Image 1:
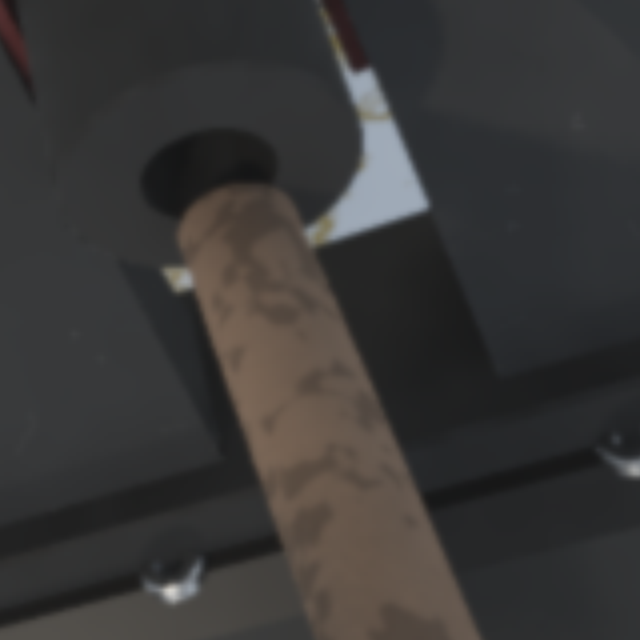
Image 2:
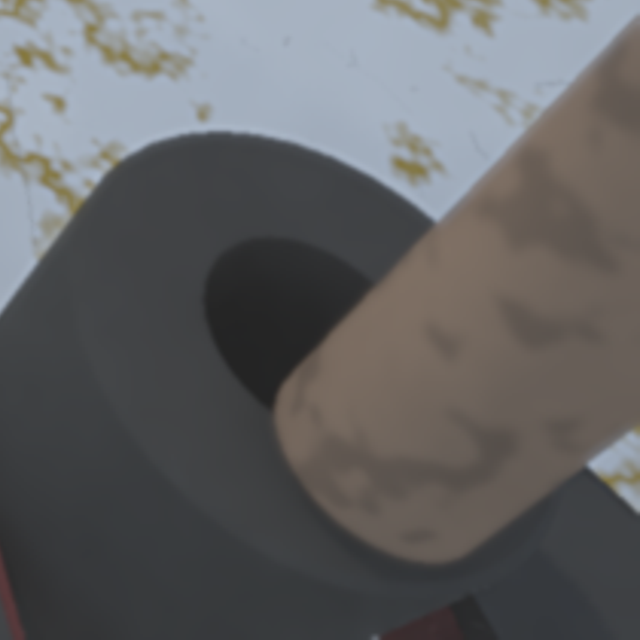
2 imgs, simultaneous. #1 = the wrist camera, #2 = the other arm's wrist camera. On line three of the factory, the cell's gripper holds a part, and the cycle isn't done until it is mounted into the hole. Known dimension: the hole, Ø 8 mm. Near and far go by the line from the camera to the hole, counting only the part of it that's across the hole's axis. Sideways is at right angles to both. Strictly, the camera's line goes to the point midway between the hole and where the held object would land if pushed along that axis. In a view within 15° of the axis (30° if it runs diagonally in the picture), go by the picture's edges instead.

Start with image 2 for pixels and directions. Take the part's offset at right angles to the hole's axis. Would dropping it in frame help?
No
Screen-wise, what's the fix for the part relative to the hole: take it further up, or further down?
Take it further up on the screen.
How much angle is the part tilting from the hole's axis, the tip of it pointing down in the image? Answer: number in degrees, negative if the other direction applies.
+4
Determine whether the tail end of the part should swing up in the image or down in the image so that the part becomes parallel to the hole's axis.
Down
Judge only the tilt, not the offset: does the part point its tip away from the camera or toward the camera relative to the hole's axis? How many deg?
Toward, 7 deg
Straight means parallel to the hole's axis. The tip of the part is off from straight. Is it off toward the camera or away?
toward
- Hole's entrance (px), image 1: (208, 175)
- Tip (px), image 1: (237, 228)
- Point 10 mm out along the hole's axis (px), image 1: (245, 306)
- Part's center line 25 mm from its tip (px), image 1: (361, 548)
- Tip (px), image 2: (378, 458)
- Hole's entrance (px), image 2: (311, 335)
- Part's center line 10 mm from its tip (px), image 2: (532, 320)
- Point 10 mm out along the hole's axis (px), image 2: (443, 225)
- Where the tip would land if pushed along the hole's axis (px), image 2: (369, 464)
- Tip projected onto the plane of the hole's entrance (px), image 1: (235, 220)
